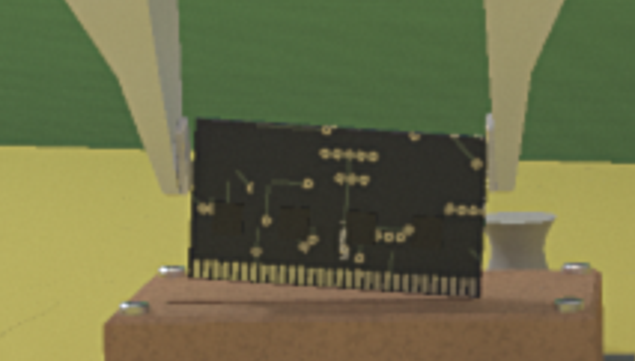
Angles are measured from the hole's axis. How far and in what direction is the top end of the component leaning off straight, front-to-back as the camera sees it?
3° toward the camera

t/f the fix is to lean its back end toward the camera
false

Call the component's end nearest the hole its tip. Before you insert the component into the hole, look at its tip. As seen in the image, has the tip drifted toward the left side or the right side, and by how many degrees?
The left side, 4 degrees

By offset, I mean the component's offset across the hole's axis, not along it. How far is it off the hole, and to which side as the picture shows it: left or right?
3.0 mm to the right
